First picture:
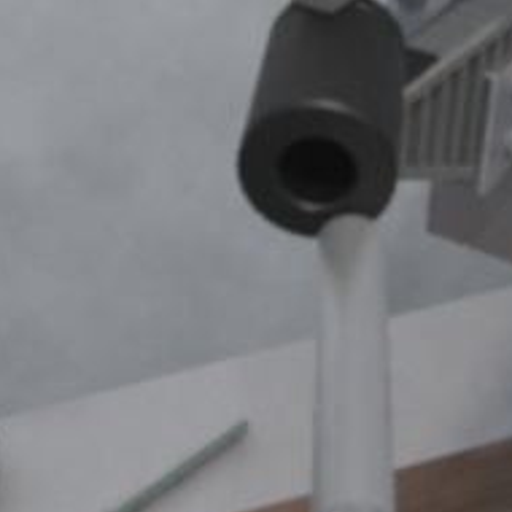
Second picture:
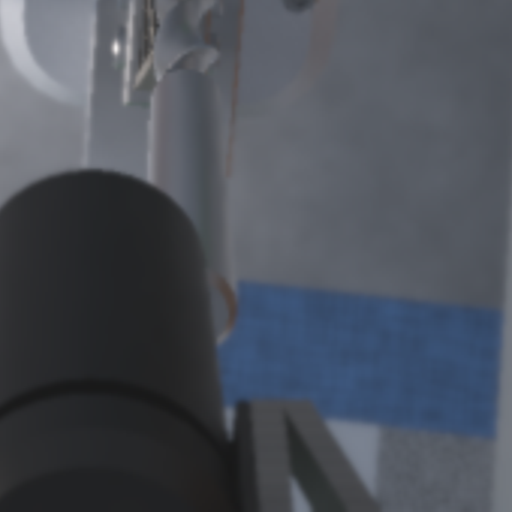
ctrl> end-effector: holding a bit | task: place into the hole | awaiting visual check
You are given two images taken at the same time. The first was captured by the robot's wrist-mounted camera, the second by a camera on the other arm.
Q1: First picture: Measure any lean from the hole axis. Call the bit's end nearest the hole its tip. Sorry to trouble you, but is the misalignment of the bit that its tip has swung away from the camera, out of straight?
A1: No
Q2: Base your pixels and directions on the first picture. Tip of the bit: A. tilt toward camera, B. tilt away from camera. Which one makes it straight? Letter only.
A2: B
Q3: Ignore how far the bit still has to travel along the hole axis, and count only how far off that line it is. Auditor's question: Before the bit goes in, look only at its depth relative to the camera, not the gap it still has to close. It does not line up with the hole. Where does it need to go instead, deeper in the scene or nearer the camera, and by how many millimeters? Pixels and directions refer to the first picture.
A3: Nearer the camera, 5.7 mm
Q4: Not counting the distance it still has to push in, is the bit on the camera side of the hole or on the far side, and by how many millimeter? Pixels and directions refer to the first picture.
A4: On the far side, 5.7 mm.
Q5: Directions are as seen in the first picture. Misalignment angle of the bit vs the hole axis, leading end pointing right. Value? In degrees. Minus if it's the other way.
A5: -5
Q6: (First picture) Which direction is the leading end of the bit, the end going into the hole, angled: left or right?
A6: left
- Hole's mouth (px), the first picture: (316, 174)
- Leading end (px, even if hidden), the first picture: (351, 238)
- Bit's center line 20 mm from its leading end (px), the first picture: (352, 399)
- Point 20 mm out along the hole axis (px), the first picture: (292, 317)
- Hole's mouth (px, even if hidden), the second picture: (90, 269)
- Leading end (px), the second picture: (189, 313)
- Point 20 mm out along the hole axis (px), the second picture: (90, 112)
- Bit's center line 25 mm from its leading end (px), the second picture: (187, 142)
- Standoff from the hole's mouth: 0.4 mm
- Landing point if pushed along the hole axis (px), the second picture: (189, 317)
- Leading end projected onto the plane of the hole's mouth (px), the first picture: (351, 236)
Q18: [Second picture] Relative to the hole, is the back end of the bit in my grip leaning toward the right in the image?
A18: Yes
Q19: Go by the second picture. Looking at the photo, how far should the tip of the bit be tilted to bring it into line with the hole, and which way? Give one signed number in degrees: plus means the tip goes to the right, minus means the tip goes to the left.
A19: 3°
